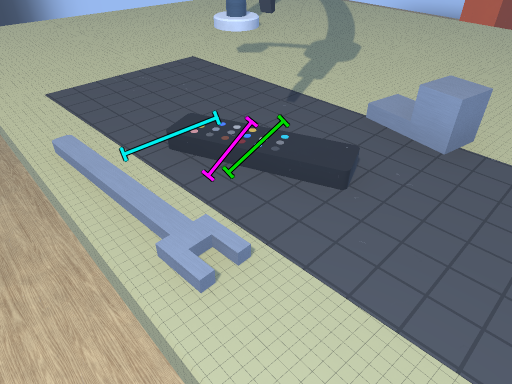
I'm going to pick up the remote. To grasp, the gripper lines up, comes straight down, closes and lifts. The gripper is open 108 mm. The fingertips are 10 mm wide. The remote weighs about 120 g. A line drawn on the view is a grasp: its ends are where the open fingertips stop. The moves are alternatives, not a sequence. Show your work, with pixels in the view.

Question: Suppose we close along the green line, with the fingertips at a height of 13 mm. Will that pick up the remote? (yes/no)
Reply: Open fingertips: (228, 172) and (283, 121)
Way in: clear.
The fingers overlap it by 6 mm from their tips.
Width at the pads: 46 mm
Once gripped, the pads press on it head-on.
Weight: about 120 g
Center of mass: (259, 147), 1 mm horizontally from the middle of where it's gripped
The pads can hold that.
Answer: yes

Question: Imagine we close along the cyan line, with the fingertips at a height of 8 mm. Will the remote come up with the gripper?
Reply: Open fingertips: (123, 154) and (216, 117)
Way in: clear.
The fingers overlap it by 10 mm from their tips.
They meet a corner or a slope.
That's too steep for friction to hold.
Answer: No.
